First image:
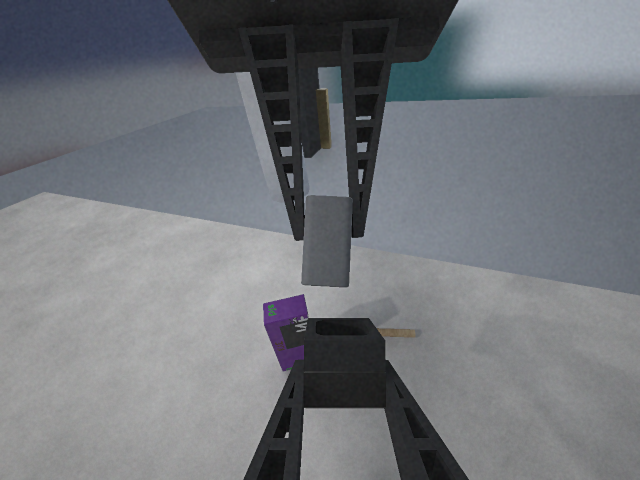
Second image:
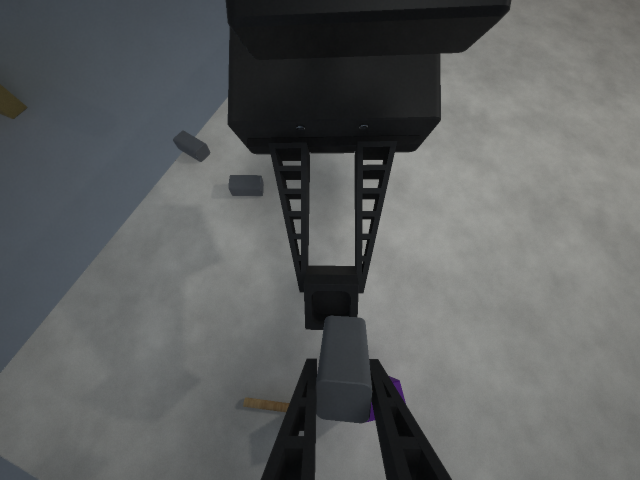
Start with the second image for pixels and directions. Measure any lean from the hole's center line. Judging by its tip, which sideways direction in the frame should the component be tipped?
Left

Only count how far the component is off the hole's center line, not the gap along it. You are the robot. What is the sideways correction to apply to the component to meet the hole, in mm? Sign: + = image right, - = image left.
-6.5 mm

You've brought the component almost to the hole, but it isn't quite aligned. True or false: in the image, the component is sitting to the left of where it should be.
False

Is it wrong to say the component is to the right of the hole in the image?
No

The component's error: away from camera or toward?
Away from the camera.

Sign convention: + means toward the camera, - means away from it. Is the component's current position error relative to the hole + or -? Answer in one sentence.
The error is -.

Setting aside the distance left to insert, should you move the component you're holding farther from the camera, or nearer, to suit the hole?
Nearer
